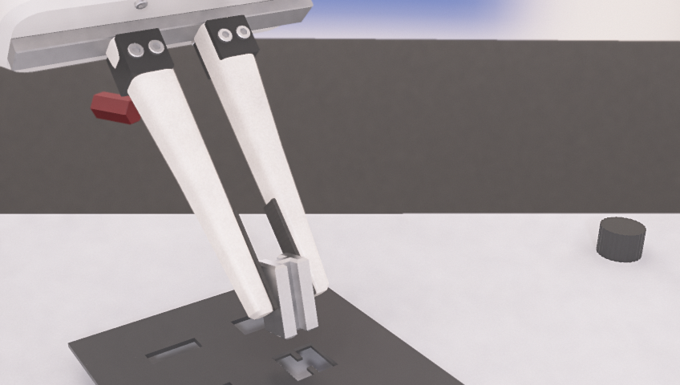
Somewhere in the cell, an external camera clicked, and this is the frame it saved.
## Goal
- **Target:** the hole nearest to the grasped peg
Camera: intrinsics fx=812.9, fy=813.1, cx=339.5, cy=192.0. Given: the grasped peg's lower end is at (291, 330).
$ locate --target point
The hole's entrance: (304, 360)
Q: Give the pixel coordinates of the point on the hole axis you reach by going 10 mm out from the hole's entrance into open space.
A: (304, 337)
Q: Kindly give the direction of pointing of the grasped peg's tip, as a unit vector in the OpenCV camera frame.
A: [0.13, 0.97, 0.19]
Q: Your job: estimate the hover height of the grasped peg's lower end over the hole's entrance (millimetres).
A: 11 mm
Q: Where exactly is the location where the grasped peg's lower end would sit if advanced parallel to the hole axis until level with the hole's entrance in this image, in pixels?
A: (292, 356)
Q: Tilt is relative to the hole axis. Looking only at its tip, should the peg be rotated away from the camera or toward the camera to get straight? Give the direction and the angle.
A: Away from the camera, 12°
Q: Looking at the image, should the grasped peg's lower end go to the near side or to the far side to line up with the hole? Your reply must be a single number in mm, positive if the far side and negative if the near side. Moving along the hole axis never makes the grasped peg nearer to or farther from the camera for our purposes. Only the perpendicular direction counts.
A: -3
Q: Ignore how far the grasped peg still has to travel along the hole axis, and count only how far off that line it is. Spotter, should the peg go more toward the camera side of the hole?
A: Yes
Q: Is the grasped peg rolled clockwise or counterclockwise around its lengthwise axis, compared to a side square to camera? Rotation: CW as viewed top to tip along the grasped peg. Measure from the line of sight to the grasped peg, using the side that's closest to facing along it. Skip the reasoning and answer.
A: counterclockwise
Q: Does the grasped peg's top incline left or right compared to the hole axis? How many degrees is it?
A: left, 8°
